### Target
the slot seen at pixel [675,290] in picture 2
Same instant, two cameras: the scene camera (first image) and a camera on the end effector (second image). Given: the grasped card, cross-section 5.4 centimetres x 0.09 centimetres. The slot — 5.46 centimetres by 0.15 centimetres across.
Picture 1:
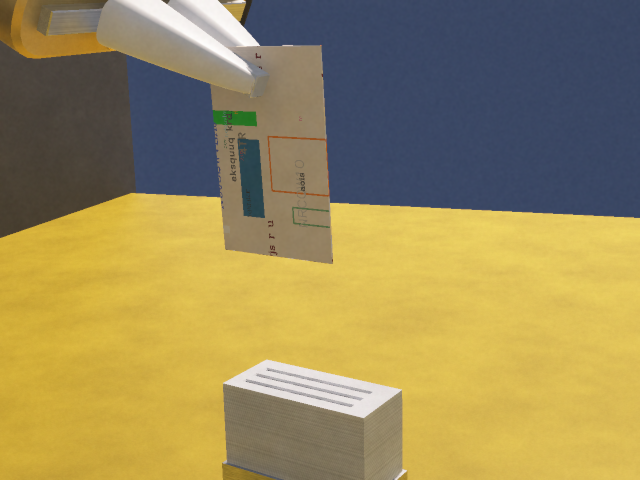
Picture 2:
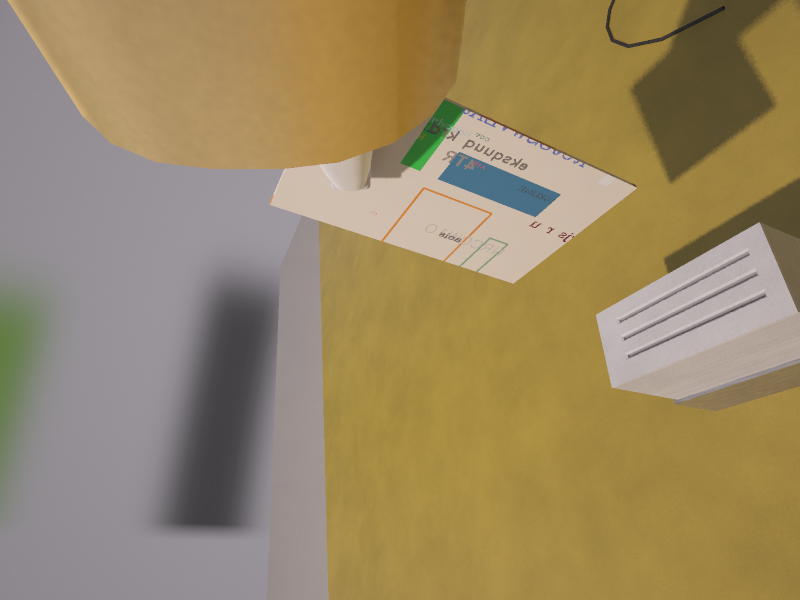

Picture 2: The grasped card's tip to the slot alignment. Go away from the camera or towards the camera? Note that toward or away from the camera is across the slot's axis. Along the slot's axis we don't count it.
away
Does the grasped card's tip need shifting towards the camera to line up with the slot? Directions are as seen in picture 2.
no
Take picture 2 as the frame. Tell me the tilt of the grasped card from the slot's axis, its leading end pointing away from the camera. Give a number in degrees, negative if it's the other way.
-2.0
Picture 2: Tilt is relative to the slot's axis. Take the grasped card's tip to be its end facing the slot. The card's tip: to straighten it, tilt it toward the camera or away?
Away, by 2.0°.
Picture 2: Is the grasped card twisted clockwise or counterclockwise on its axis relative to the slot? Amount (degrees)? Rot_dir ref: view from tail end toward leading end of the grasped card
0.8° counterclockwise
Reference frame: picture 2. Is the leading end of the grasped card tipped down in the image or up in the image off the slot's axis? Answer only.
down
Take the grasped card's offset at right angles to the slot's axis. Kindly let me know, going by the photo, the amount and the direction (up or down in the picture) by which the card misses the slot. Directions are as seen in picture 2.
Up, 4.9 mm
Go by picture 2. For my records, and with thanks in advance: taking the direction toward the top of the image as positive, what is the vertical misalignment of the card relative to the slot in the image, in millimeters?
+4.9 mm
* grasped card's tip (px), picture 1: [277, 256]
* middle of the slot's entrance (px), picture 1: [296, 392]
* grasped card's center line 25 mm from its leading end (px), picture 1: [273, 198]
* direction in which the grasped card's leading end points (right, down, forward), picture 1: [0.06, 0.96, 0.28]
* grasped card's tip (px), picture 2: [567, 240]
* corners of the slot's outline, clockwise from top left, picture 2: [619, 318], [744, 251], [745, 255], [620, 321]
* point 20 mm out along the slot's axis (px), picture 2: [636, 278]
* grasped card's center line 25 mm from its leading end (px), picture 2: [501, 215]
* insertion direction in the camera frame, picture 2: [0.89, 0.20, 0.40]
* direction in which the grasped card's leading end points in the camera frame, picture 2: [0.89, 0.25, 0.38]
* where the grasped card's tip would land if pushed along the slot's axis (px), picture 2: [695, 282]
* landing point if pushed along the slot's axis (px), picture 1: [282, 388]
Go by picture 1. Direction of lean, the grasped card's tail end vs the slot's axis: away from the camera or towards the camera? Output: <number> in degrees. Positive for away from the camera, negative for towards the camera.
-2.4
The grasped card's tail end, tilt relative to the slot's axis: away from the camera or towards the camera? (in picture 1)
towards
